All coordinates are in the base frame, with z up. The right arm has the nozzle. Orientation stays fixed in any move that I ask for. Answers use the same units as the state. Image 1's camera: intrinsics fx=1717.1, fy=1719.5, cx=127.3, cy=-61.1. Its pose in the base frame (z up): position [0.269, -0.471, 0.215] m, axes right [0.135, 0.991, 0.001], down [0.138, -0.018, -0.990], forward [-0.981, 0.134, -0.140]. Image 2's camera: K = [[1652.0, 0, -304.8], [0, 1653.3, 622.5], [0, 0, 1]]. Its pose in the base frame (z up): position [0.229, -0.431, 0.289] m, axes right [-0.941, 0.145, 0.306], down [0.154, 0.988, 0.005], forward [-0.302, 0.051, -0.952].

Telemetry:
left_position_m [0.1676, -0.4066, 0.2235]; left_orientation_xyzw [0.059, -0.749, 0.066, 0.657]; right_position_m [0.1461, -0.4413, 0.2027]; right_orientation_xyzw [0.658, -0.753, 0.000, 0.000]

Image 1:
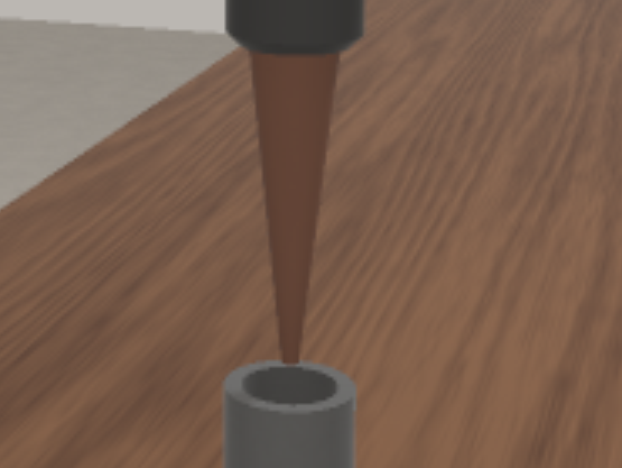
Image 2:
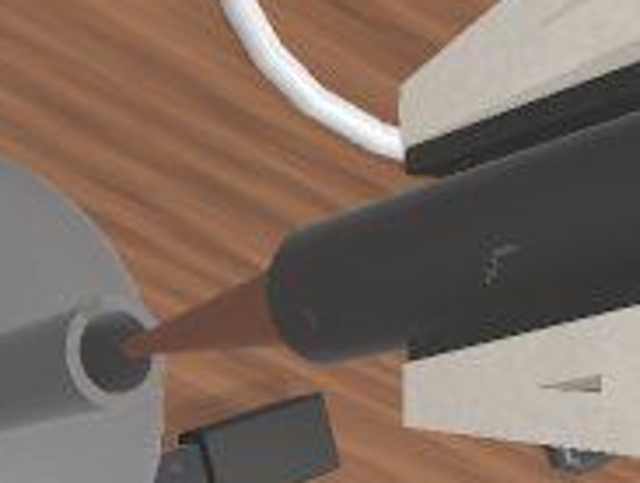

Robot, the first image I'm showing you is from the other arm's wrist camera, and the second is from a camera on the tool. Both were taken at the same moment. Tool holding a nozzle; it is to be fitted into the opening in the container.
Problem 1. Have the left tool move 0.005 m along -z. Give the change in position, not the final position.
[0.0000, 0.0000, -0.0050]
